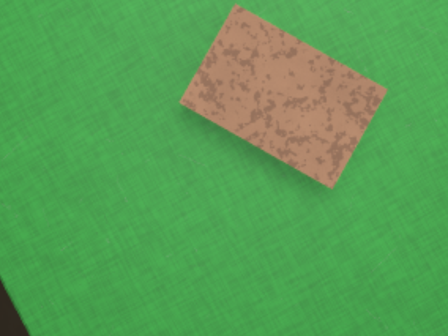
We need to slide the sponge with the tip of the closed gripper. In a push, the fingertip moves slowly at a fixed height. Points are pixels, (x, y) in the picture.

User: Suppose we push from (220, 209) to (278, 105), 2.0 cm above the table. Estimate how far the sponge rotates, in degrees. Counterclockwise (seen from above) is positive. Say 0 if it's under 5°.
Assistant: 0
